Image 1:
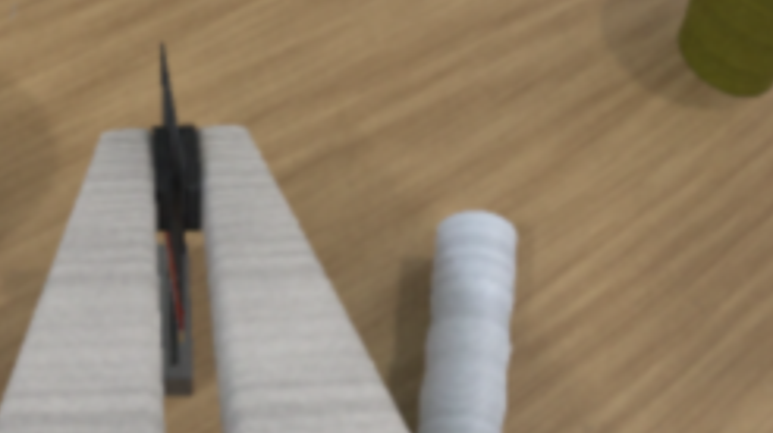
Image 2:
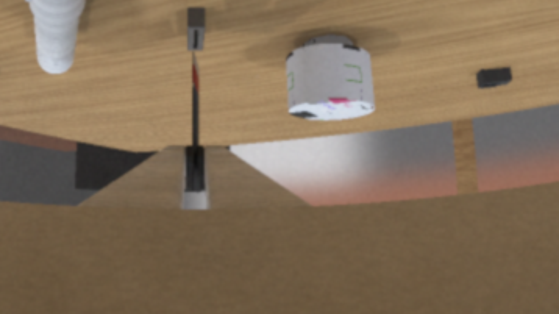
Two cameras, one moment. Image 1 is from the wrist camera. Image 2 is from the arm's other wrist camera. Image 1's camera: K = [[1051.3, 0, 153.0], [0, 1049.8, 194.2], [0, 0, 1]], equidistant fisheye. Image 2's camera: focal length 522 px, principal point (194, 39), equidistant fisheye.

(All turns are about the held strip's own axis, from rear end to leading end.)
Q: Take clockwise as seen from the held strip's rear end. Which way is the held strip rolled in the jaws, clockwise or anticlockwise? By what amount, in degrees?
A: 5° anticlockwise
